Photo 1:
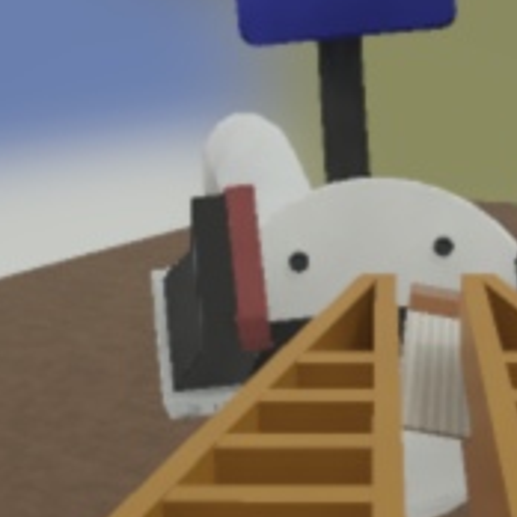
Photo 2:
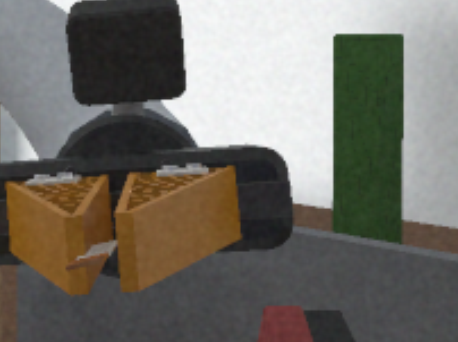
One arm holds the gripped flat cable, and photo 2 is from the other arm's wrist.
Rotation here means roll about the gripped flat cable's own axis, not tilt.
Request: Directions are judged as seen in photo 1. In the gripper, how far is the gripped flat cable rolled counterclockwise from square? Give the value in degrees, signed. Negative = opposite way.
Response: -10
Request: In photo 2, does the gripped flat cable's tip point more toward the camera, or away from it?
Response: Toward
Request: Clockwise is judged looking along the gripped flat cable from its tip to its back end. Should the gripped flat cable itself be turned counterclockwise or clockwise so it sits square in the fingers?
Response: Clockwise
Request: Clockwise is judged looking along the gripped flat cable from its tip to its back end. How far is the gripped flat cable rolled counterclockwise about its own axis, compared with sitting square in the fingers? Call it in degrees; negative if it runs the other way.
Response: 10
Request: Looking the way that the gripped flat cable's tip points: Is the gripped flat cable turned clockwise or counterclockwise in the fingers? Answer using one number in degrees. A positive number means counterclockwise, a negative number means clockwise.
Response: -10
